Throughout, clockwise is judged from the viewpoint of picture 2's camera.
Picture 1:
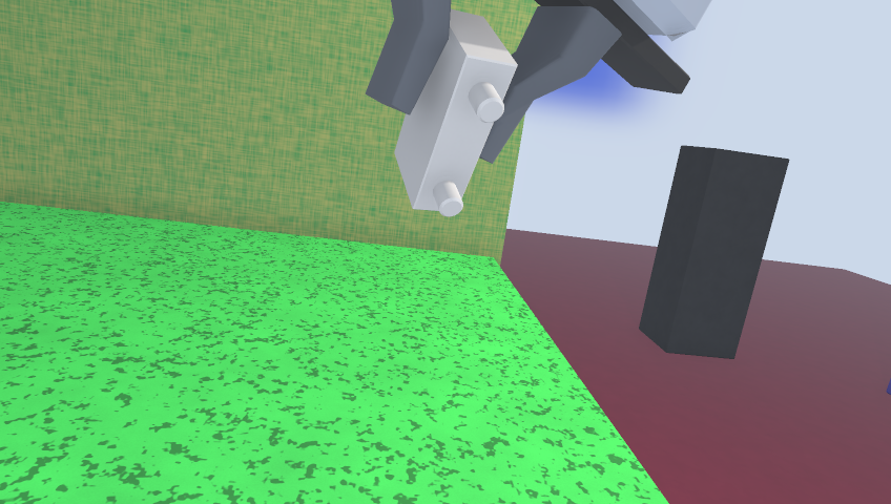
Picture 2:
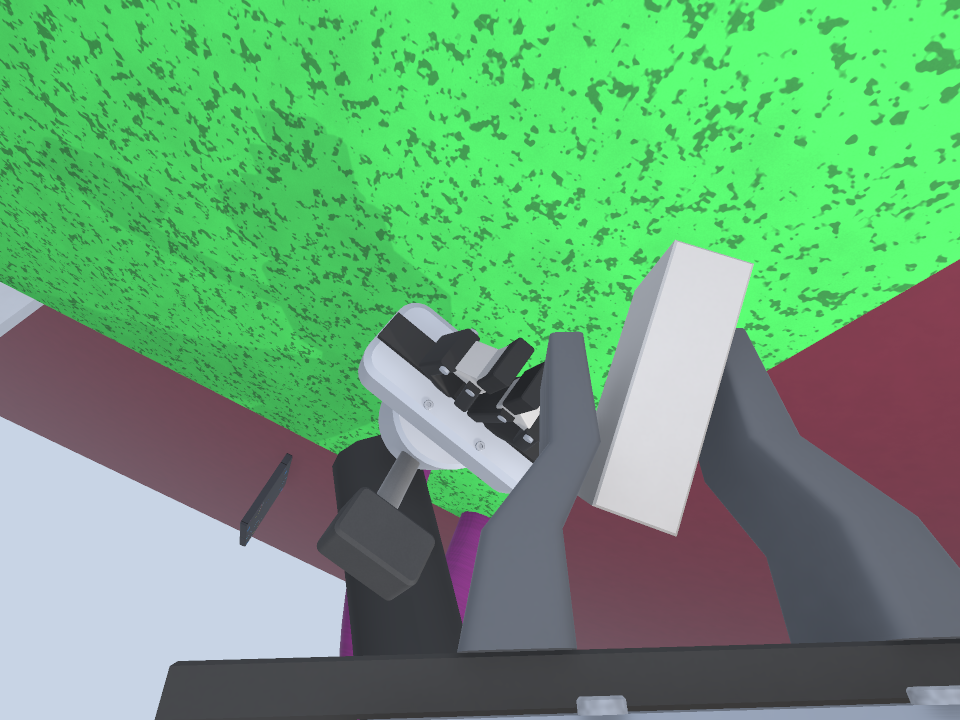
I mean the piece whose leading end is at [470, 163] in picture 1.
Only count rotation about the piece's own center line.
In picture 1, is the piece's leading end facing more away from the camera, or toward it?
toward
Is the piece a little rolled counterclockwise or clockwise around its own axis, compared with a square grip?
clockwise
